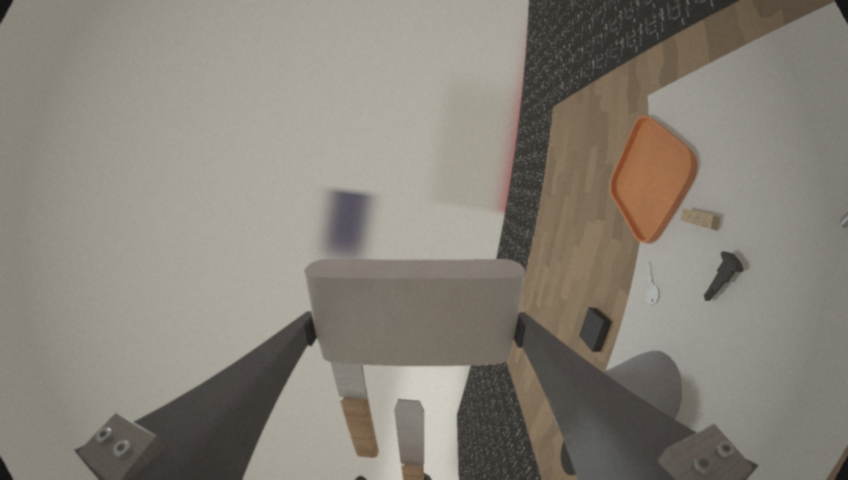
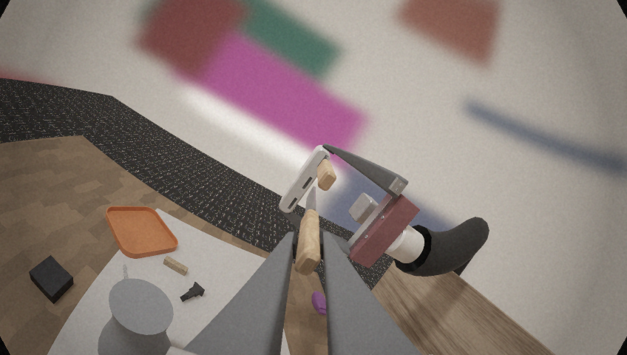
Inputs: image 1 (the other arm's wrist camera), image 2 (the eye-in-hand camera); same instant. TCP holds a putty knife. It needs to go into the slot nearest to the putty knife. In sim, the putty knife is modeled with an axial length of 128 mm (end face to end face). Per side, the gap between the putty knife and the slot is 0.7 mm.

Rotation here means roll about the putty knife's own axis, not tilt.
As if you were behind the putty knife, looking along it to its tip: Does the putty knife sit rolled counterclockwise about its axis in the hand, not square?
No
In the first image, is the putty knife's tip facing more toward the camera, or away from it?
Toward
